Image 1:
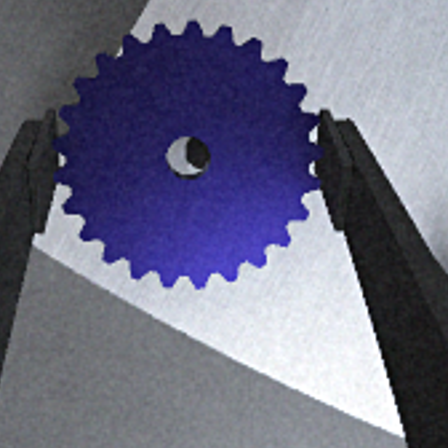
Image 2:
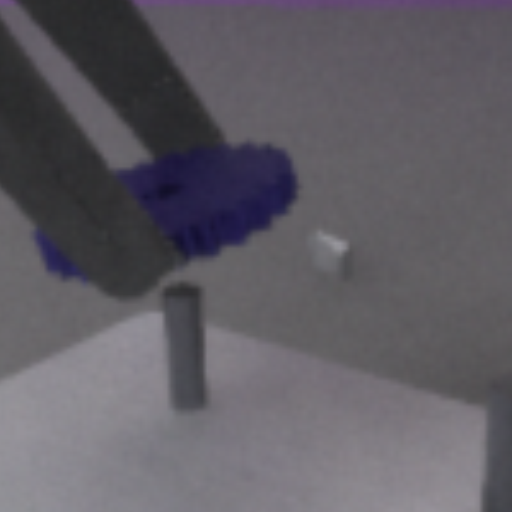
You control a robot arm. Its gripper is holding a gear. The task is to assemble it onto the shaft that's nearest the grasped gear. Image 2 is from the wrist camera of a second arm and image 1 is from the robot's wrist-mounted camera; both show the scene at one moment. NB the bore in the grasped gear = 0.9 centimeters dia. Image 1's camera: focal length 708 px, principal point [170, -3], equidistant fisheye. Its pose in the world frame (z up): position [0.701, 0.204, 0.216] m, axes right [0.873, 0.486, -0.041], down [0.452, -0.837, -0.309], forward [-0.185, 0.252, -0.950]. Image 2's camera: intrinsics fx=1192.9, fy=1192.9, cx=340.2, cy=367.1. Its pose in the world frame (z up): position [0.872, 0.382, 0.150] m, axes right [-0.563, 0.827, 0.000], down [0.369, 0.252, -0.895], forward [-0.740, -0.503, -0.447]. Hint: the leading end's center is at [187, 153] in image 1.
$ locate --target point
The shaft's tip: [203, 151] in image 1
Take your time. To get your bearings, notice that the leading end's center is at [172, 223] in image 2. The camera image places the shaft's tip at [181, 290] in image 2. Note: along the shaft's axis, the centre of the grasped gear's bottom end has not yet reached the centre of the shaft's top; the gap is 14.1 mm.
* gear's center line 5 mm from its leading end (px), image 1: [188, 157]
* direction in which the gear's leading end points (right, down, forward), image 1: [-0.01, 0.08, 1.00]
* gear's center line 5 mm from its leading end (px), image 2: [165, 201]
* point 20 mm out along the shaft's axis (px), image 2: [175, 202]
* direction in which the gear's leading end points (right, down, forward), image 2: [0.23, 0.86, 0.46]
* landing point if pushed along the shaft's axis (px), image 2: [176, 284]
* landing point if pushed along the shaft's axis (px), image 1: [188, 159]
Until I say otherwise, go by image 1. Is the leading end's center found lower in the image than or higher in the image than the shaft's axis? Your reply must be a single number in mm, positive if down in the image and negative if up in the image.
+1.9
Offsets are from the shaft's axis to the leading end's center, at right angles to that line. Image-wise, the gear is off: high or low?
Low
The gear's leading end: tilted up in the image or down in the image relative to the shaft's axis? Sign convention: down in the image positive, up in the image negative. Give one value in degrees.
-13
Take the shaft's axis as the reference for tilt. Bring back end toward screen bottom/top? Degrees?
Toward screen top, 13°
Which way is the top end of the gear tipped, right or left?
It's tipped right.
